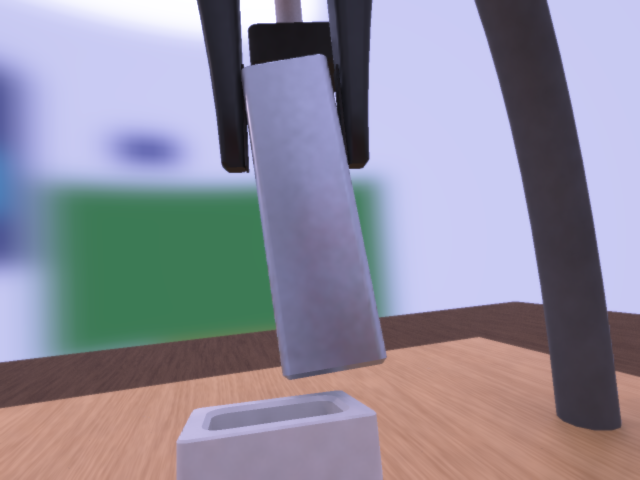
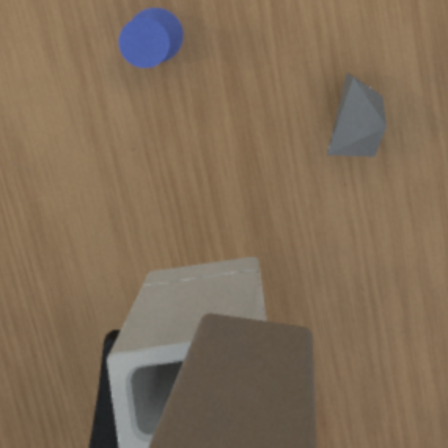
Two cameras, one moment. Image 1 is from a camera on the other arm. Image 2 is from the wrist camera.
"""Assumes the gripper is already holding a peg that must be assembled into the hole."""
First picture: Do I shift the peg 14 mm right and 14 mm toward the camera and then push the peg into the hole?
No. That move goes the wrong way. Tilt the peg's tail end 5 deg right, pivoting on its tip. Twist it 14 deg counterclockwise, as seen from its tail end. Shift the peg 14 mm left and 14 mm toward the camera. Then push it straight in.

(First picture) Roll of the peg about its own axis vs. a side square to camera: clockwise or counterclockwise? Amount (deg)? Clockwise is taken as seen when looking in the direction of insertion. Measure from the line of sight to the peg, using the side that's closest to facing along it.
clockwise, 1 deg

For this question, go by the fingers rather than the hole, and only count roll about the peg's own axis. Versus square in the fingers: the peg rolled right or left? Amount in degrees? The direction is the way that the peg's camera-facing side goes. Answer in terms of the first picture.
left, 8 deg
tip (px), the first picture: (335, 368)
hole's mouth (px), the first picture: (276, 410)
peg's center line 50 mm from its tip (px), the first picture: (303, 181)
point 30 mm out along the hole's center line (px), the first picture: (268, 265)
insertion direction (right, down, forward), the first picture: [0.08, 0.97, -0.21]
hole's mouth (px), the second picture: (190, 397)
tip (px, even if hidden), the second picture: (253, 350)
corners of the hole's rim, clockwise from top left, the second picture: (127, 371), (242, 354), (252, 422), (137, 439)
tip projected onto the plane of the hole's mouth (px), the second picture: (253, 338)
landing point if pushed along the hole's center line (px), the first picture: (337, 391)

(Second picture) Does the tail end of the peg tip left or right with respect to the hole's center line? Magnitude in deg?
left, 5 deg
